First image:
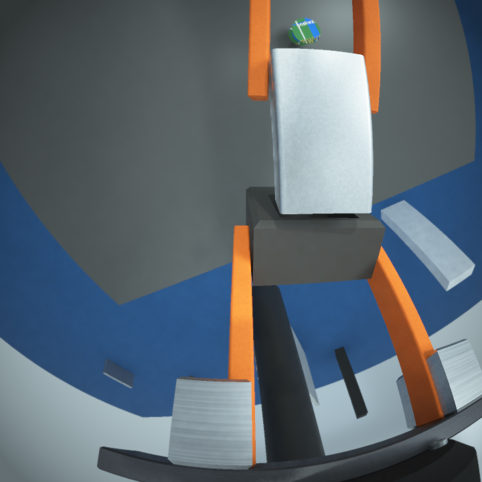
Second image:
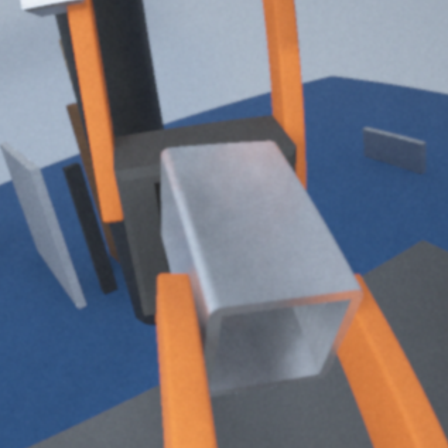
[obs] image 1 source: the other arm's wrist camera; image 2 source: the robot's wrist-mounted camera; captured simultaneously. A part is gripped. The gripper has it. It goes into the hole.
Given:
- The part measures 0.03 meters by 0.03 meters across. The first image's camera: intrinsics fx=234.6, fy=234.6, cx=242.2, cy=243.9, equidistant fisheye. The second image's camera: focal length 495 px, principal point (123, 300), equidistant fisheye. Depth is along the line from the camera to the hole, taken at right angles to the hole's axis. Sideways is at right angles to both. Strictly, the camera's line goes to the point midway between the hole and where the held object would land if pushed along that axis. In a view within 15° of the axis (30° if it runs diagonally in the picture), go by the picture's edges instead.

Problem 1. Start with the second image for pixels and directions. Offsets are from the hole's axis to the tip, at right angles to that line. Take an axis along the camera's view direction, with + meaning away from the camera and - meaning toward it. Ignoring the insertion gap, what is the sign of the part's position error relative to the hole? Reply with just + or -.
-

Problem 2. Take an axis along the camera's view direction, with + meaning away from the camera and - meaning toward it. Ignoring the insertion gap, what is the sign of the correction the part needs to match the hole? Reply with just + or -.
+

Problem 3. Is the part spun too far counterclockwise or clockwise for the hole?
Clockwise

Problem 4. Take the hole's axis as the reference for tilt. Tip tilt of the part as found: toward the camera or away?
As found, the tip is tilted 8° toward the camera.

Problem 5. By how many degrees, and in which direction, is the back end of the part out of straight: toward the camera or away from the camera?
8°, away from the camera

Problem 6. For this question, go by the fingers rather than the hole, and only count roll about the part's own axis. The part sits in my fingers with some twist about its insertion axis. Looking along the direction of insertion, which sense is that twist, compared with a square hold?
Counterclockwise

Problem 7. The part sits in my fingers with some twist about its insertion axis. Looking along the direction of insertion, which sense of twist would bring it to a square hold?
Clockwise
